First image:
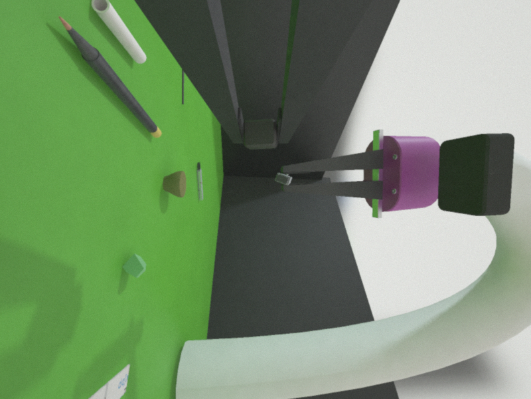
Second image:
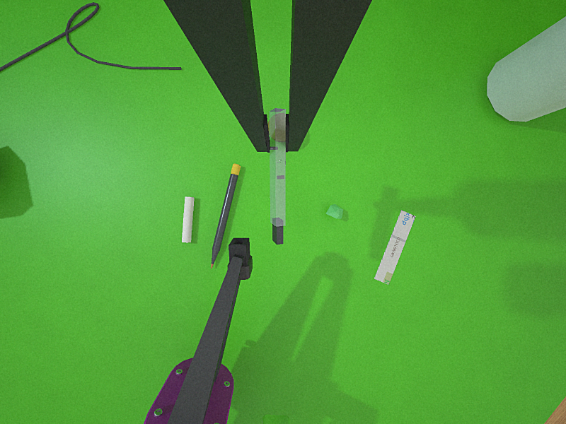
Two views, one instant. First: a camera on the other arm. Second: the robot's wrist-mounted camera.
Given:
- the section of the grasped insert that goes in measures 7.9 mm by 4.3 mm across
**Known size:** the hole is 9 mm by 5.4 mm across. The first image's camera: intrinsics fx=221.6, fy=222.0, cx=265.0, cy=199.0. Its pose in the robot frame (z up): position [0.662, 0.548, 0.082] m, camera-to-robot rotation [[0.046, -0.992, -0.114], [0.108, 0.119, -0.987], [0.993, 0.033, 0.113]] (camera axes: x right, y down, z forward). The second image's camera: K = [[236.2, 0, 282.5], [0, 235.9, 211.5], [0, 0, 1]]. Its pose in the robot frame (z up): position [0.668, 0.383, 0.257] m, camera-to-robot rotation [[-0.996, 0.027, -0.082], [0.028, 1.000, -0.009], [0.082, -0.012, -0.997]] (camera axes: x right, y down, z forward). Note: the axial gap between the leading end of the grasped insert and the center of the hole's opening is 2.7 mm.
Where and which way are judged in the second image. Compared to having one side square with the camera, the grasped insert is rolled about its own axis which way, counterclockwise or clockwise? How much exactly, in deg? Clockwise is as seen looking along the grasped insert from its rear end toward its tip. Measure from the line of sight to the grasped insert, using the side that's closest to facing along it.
Can't tell exactly from this view: somewhere between 5° clockwise and 33° counterclockwise. A closer look or another angle would help.
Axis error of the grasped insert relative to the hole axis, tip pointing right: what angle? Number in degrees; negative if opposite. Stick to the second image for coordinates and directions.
0
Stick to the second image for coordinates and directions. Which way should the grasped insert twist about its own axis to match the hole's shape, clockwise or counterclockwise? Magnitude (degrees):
Clockwise, 22°
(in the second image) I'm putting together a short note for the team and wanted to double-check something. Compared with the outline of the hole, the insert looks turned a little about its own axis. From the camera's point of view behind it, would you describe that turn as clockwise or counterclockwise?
Counterclockwise
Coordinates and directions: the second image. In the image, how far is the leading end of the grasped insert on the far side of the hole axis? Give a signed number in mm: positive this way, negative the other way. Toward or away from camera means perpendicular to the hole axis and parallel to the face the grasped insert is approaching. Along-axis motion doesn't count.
-13.3
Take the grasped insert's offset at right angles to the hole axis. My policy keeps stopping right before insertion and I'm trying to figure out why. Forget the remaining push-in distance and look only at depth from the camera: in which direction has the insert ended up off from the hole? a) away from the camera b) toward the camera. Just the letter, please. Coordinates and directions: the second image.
b
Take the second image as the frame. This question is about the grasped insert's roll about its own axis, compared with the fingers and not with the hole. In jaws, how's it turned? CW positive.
-22°
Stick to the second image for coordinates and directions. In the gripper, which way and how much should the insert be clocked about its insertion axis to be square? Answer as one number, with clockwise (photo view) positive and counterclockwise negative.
22°
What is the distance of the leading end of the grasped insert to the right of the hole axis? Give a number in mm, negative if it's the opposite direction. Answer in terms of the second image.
24.7
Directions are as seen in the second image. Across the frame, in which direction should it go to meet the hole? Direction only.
left
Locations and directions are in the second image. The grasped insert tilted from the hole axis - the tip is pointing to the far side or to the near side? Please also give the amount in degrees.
Far side, 1°
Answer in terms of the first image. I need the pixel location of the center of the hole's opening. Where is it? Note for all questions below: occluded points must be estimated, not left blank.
(264, 139)
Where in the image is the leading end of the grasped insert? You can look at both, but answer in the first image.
(281, 179)
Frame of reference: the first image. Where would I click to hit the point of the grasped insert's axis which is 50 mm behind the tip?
(285, 178)
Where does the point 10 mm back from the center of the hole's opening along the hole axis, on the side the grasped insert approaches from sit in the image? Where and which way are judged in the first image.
(266, 142)
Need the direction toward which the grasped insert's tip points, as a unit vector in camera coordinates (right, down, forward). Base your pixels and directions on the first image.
[-0.13, 0.10, -0.99]
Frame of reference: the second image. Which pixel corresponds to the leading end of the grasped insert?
(277, 242)
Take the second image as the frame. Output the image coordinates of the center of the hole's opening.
(239, 241)
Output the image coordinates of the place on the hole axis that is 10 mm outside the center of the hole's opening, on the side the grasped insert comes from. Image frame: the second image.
(238, 226)
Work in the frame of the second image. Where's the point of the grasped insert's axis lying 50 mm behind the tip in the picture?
(277, 160)
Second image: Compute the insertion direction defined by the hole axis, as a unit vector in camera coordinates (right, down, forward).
[0.01, 0.98, 0.21]
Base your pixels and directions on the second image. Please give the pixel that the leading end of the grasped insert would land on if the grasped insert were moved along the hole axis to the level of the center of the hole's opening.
(277, 246)
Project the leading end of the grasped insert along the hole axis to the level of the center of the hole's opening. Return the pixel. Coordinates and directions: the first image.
(281, 179)
